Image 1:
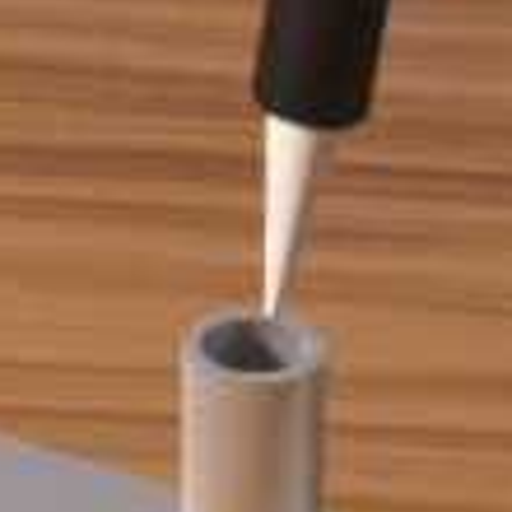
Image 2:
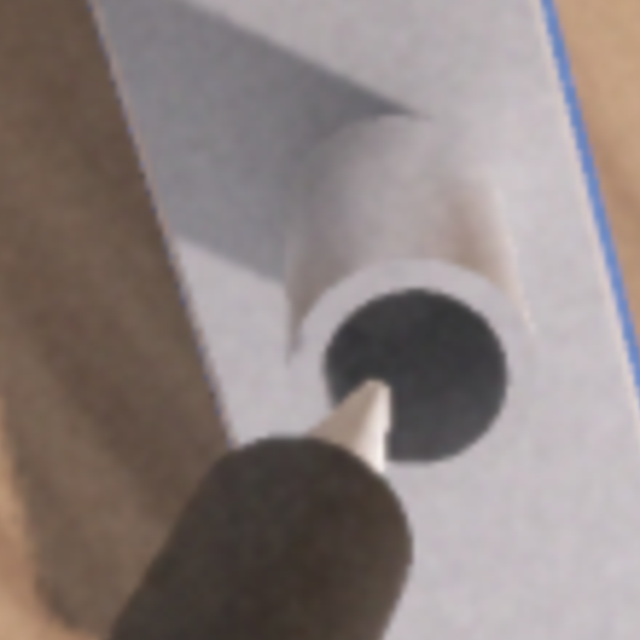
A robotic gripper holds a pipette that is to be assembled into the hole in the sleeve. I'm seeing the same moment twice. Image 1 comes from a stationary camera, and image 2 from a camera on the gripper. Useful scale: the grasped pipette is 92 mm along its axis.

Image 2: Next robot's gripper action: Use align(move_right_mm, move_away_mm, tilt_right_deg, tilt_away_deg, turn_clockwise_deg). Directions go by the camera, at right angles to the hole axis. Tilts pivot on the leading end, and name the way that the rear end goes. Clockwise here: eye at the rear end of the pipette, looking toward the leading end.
align(2.3, 0.3, 12, 2, 0)
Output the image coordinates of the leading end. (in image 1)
[272, 314]
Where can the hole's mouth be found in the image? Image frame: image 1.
[255, 345]
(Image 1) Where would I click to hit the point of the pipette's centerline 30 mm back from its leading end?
[324, 19]
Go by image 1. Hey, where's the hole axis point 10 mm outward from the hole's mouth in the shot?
[256, 254]
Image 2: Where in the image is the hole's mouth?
[414, 378]
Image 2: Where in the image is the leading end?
[374, 392]
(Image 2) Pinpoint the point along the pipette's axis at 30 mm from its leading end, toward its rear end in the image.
[265, 608]
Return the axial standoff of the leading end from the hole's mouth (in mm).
2.5 mm
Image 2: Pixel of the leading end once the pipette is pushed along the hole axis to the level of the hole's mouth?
[373, 377]
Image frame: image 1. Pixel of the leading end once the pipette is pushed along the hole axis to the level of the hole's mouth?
[272, 336]
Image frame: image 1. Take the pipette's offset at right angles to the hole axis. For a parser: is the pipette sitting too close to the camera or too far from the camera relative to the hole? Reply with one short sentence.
It is too far from the camera.
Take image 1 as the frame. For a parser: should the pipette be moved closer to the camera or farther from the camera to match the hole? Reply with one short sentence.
It should be moved closer to the camera.
